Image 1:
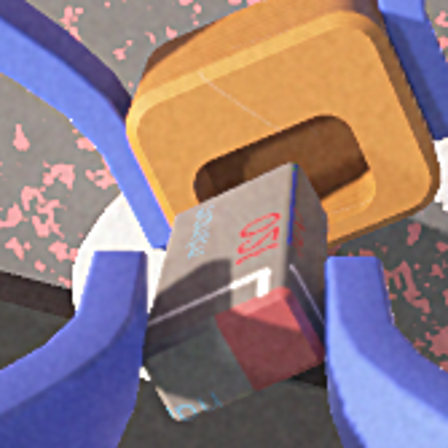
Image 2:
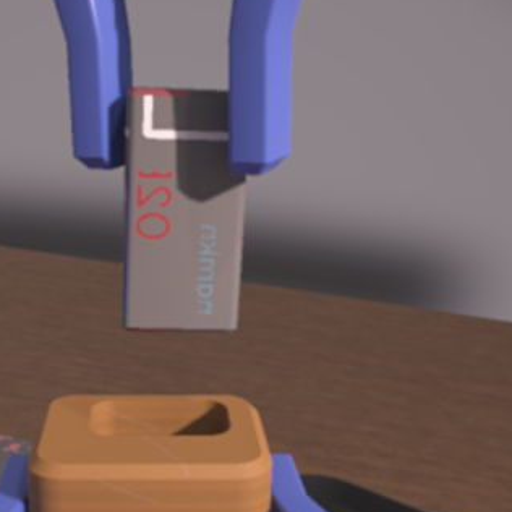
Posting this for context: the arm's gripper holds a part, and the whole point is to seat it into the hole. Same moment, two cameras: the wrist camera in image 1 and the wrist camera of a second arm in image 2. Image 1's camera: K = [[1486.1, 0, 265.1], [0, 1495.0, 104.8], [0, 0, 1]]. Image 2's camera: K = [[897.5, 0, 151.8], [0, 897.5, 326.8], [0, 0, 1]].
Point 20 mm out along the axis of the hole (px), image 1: (283, 245)
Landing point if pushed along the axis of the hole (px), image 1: (255, 169)
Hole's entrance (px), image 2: (159, 416)
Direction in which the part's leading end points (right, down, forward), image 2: [-0.04, 0.96, 0.29]
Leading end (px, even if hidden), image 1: (251, 218)
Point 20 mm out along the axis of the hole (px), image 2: (160, 300)

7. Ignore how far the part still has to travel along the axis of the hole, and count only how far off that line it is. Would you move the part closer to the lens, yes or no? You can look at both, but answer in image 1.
No

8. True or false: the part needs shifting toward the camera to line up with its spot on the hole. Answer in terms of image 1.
False

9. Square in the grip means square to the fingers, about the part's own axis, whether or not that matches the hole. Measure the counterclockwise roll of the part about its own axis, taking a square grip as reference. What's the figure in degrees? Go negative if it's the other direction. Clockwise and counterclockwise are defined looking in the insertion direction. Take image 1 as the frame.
29
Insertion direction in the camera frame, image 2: [0.00, 0.95, 0.30]

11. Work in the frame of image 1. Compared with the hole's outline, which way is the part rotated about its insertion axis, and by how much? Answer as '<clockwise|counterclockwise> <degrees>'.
counterclockwise 3

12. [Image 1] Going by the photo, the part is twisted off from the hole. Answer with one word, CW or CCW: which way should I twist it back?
CW
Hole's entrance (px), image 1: (284, 186)
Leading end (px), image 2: (177, 325)

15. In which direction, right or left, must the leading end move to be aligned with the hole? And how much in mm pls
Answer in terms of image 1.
Right, 4.1 mm
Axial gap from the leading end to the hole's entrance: 17.1 mm

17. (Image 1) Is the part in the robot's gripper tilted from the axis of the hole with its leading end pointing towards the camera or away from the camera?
Towards

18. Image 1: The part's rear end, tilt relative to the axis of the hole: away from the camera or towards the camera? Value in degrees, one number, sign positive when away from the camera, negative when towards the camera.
2
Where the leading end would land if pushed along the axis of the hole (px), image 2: (176, 426)

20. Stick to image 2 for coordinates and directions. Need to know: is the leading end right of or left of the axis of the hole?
Right

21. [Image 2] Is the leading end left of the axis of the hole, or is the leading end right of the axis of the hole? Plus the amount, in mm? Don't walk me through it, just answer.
Right, 2.7 mm

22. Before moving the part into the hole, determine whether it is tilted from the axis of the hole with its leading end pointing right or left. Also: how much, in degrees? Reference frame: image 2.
Left, 2 degrees
